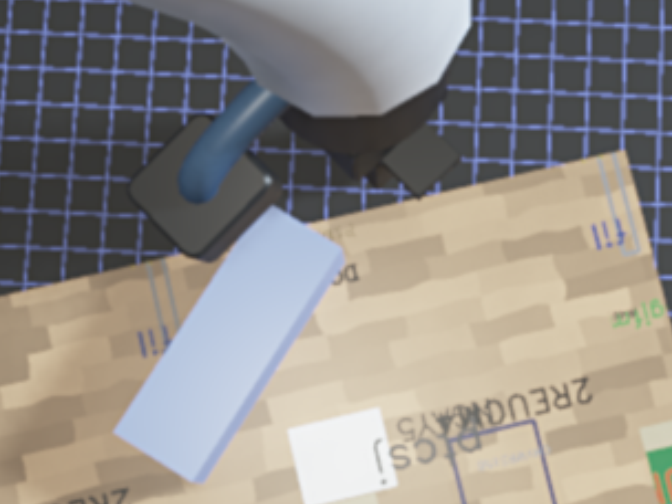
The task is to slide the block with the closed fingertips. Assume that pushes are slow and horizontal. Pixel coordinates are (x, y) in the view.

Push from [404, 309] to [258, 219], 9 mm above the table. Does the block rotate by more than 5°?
Yes.

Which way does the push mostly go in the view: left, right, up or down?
left
